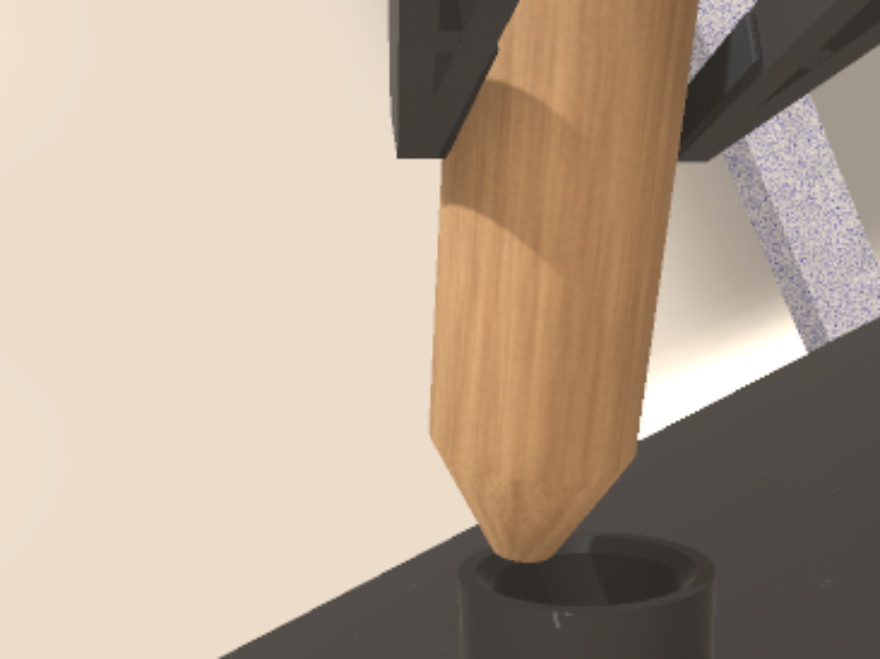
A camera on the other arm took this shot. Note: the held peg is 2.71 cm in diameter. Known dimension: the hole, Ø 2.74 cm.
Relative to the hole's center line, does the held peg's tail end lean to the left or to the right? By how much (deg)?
Right, 6.4°
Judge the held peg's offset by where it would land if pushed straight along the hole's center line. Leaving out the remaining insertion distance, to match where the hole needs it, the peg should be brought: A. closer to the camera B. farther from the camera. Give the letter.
B
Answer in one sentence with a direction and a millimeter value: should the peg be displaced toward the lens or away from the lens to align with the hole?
It should be displaced 3 mm away from the lens.
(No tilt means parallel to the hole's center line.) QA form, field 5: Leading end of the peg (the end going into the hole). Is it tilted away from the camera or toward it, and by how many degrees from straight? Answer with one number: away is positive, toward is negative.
10.4°
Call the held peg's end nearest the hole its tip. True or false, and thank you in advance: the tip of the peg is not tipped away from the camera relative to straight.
False
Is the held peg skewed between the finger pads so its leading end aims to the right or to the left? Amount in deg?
Left, 2.7°
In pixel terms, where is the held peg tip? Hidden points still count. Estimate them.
[523, 547]
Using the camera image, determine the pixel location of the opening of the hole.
[587, 568]
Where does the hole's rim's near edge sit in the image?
[590, 600]
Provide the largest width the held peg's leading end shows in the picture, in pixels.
64 px
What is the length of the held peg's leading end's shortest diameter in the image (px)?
29 px
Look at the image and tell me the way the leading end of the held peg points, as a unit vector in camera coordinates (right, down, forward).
[-0.13, 0.87, 0.47]
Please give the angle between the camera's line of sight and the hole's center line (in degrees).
71.8°
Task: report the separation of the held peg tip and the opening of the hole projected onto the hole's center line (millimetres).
4 mm
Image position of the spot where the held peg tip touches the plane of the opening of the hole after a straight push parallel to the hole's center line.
[524, 577]
